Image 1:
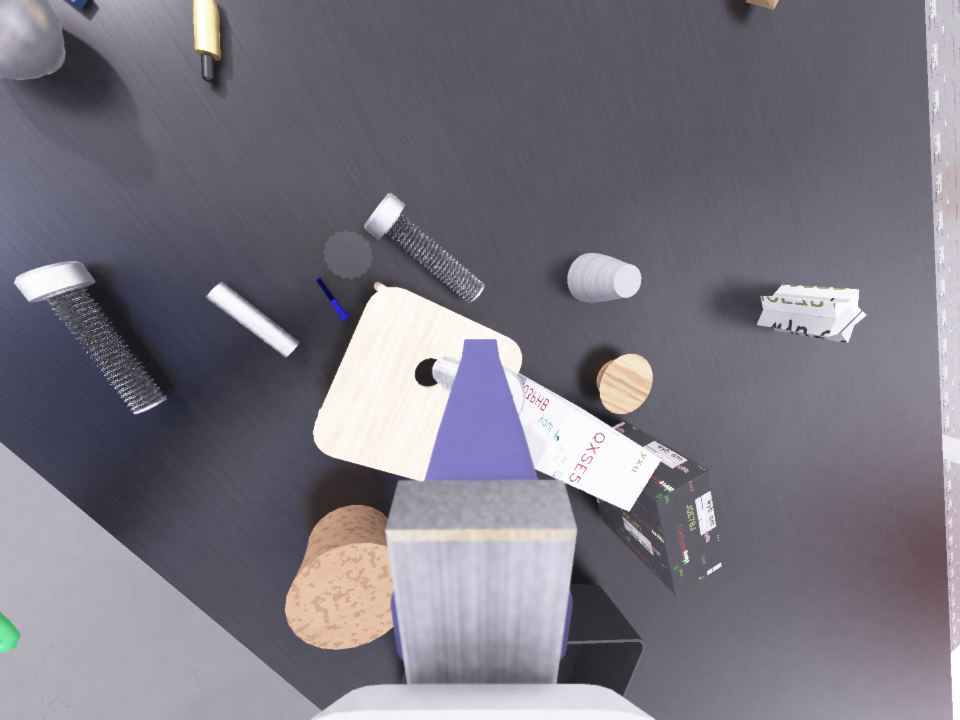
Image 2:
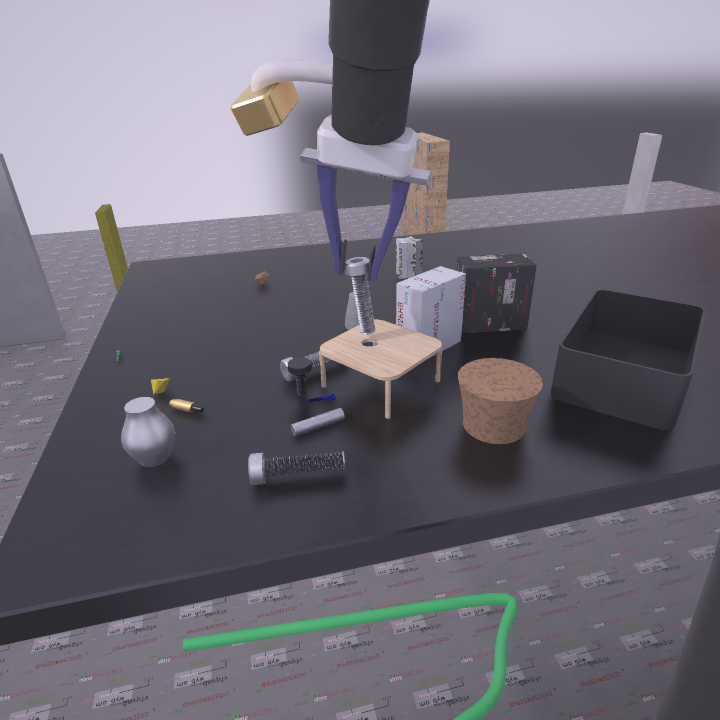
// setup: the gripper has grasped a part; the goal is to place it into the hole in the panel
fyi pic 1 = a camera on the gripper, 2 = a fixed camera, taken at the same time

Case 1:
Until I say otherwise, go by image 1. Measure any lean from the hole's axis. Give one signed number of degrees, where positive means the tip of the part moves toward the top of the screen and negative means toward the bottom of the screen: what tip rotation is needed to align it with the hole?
7.3
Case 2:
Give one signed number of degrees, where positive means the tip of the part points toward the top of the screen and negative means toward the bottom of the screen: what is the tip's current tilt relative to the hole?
-7.3
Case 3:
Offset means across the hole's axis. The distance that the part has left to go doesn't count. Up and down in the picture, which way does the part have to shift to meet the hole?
Down
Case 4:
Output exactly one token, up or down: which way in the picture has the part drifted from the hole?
up
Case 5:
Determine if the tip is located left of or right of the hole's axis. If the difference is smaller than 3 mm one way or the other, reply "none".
Right
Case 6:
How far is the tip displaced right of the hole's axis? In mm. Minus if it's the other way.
7
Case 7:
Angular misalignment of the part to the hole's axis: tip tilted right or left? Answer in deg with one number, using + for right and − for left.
0.3
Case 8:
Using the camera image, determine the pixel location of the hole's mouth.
[430, 373]
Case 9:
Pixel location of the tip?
[446, 370]
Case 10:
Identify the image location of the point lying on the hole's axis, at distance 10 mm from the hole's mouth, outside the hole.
[434, 378]
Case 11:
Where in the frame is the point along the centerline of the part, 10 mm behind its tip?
[451, 373]
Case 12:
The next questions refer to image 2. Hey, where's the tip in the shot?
[368, 331]
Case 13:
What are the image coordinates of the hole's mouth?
[369, 342]
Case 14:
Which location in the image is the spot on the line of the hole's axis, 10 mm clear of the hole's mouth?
[369, 333]
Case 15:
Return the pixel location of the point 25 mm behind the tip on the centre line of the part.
[364, 309]
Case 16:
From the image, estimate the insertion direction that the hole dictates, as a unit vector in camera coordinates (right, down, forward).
[0.03, 0.87, 0.50]
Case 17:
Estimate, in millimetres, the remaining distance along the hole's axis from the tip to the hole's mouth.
8 mm
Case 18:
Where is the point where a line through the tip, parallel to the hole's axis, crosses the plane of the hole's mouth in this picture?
[368, 339]
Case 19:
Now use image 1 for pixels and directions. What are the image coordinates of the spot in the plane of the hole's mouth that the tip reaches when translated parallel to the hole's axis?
[442, 366]
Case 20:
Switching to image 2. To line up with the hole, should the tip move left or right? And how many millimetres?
1 mm right
